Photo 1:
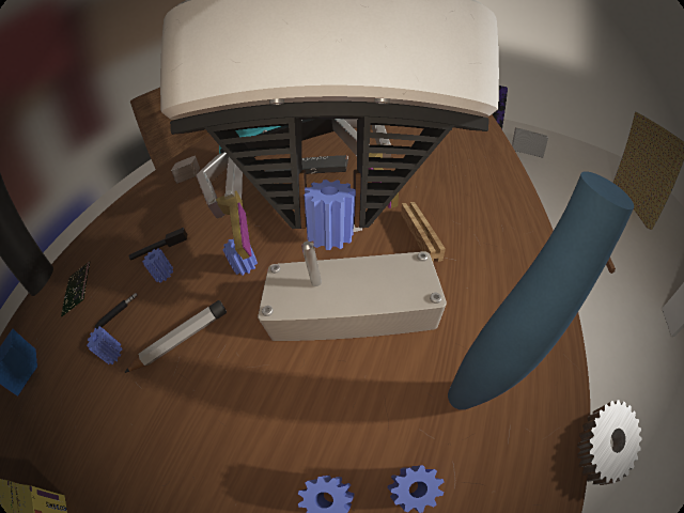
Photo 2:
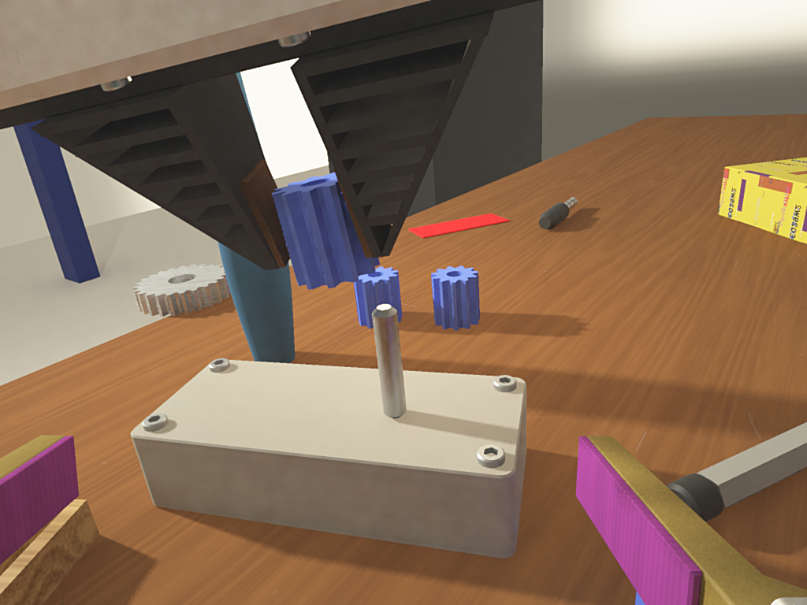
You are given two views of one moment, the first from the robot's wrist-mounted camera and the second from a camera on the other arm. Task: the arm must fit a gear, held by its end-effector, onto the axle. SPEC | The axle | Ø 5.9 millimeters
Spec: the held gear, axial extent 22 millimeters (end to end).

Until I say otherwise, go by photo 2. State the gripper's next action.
Swing the gear's rear end 6.4° right, pivoting on its leading end. Move the gear 9.6 mm right and 8.2 mm closer to the camera. Then guide it straight on.
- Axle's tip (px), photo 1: (306,243)
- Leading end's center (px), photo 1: (330,235)
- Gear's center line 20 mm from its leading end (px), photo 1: (329,195)
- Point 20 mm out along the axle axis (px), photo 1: (298,208)
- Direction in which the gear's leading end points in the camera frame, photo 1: [-0.02, 0.74, 0.68]
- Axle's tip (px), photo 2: (383,307)
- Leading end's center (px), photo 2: (338,272)
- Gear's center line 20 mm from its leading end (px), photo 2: (318,191)
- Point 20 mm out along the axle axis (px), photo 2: (375,224)
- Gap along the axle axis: 7.0 mm
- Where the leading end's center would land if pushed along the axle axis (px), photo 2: (342,299)
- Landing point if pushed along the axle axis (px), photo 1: (331,246)
